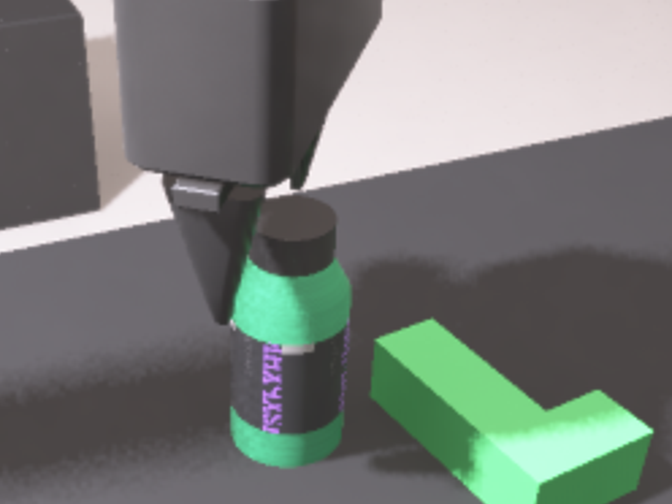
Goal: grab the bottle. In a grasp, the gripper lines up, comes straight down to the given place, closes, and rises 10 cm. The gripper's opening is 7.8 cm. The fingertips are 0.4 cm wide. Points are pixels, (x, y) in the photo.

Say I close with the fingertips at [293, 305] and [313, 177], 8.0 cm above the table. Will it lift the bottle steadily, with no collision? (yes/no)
yes
